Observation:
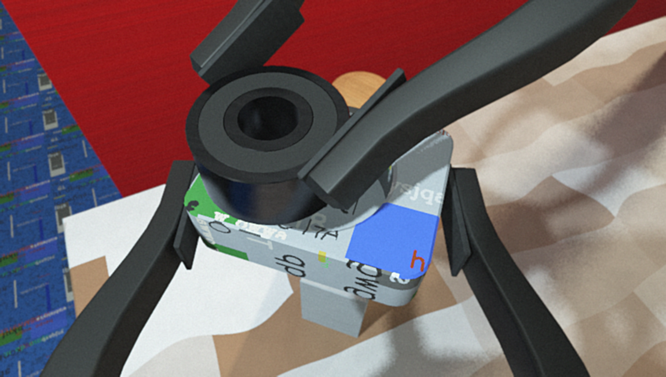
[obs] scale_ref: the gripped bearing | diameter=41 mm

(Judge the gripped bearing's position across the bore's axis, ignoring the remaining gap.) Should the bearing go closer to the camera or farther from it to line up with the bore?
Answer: Closer
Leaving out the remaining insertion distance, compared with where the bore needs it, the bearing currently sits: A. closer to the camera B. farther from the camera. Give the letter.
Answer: B
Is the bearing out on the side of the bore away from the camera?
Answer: Yes
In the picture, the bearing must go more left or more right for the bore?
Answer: More right
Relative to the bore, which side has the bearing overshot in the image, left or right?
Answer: Left
